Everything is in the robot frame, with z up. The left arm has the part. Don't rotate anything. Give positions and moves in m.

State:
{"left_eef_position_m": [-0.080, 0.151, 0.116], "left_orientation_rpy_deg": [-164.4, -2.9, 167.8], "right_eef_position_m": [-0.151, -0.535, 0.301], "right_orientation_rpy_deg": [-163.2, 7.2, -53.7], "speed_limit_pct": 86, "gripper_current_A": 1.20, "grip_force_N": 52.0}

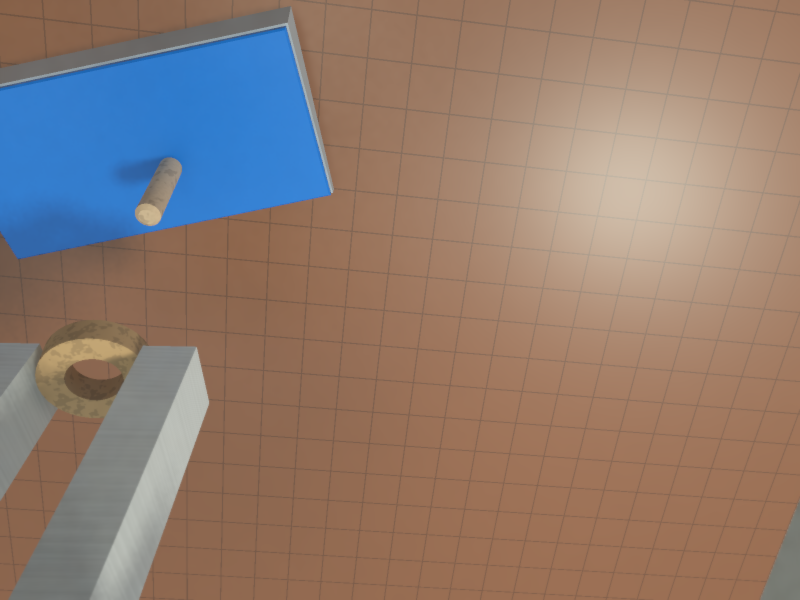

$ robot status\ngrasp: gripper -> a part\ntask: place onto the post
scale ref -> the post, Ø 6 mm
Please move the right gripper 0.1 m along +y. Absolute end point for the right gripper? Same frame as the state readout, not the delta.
[-0.151, -0.435, 0.301]
